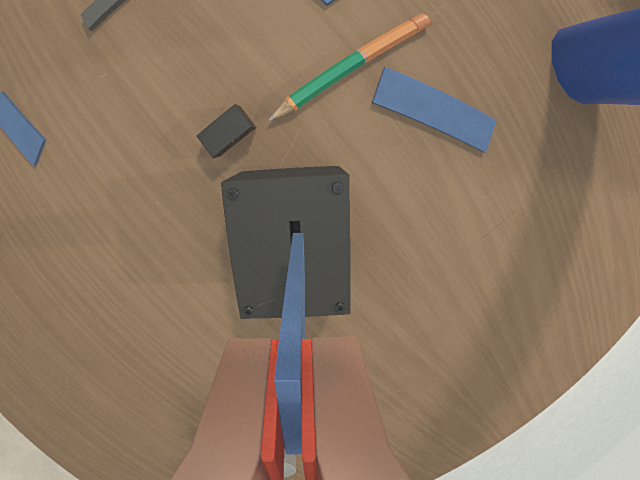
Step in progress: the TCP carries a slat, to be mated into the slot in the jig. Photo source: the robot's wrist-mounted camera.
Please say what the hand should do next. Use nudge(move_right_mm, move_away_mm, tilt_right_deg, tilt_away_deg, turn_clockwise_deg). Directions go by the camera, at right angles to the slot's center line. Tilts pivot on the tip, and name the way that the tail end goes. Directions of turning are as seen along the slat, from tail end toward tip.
nudge(-1.8, 0.8, 0, 0, -2)
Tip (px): [299, 260]
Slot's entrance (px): [296, 245]
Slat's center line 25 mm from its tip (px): [297, 288]
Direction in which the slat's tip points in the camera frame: [-0.04, -0.32, 0.95]
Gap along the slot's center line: 19.1 mm
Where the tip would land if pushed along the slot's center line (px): [300, 244]
